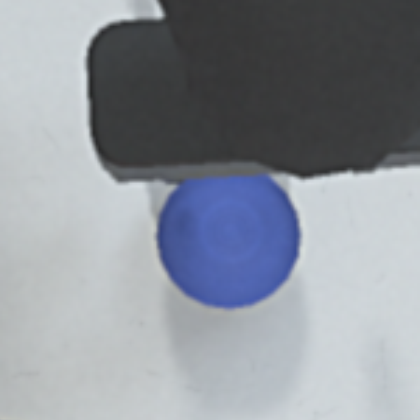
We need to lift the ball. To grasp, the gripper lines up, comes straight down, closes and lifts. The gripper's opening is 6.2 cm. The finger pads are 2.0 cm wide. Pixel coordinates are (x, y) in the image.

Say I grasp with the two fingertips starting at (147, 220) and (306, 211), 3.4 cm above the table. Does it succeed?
Yes
